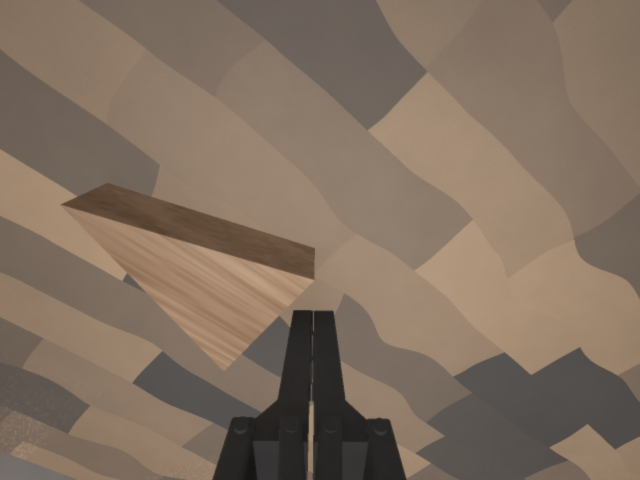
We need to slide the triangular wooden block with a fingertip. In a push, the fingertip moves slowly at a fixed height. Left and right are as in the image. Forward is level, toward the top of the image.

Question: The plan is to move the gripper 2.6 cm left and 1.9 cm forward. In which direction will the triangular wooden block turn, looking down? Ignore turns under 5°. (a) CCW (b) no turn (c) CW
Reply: b

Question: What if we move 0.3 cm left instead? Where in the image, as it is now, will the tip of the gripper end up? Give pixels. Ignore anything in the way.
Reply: (306, 327)
